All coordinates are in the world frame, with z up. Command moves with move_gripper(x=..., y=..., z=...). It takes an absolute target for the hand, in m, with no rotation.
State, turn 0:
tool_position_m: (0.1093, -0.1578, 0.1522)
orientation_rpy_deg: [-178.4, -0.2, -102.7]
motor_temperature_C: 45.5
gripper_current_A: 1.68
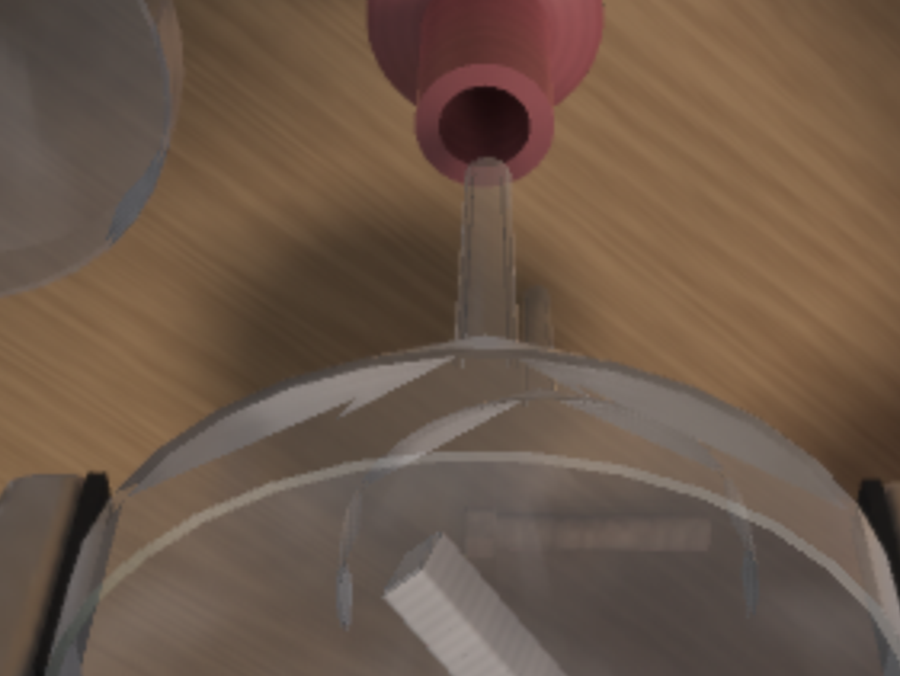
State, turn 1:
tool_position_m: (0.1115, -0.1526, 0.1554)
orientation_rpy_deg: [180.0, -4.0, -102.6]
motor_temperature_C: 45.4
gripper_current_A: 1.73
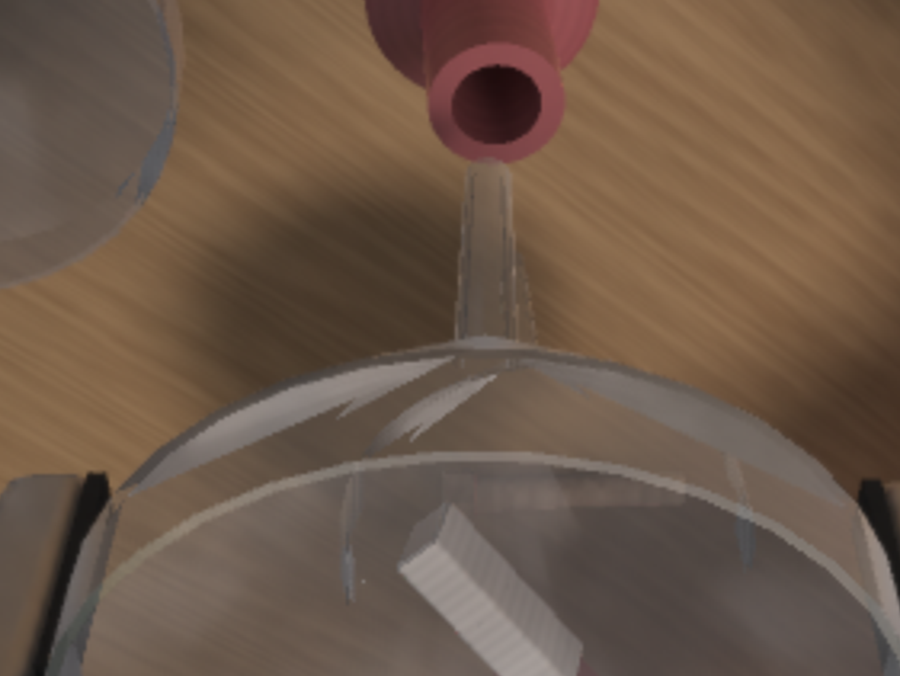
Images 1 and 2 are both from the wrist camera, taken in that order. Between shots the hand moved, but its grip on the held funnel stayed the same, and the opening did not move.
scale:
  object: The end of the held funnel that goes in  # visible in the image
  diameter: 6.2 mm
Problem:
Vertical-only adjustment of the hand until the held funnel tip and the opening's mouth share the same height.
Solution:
move_gripper(x=0.1115, y=-0.1526, z=0.1423)
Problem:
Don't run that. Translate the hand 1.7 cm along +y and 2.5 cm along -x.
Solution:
move_gripper(x=0.0865, y=-0.1356, z=0.1554)
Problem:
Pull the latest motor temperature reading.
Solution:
45.4 C
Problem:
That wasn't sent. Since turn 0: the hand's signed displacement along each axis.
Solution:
(0.0022, 0.0052, 0.0032)
